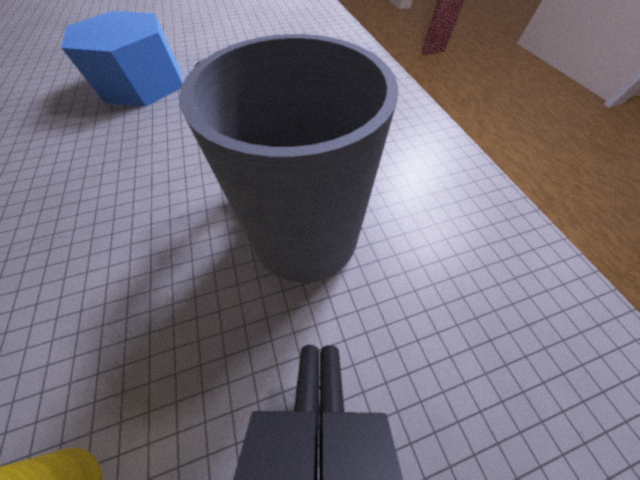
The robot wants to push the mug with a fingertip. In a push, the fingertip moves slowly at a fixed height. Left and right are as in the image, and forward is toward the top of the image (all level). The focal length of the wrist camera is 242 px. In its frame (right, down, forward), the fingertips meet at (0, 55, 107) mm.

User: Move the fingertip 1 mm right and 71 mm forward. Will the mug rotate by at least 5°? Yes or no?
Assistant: Yes

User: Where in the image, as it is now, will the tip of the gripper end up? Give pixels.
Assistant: (321, 228)

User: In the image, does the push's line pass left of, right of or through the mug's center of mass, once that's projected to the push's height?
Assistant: Right of it
